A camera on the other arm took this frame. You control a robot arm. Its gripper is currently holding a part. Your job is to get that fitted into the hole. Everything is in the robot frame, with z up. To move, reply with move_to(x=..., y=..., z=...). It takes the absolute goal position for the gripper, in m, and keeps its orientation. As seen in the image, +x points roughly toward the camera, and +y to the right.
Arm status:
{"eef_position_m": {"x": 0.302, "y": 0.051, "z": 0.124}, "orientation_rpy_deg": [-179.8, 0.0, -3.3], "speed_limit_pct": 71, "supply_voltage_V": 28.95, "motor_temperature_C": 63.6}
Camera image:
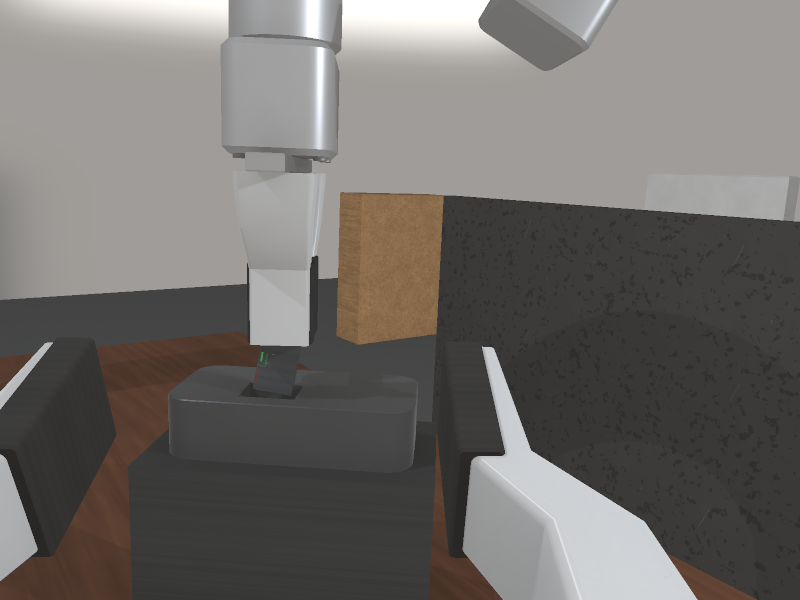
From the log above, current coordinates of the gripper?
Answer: {"x": 0.302, "y": 0.051, "z": 0.124}
